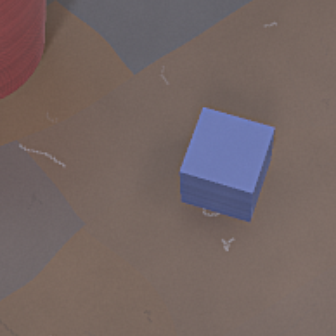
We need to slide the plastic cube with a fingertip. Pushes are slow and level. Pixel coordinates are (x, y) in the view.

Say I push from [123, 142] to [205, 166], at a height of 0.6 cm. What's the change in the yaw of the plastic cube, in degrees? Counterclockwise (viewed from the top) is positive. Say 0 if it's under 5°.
0
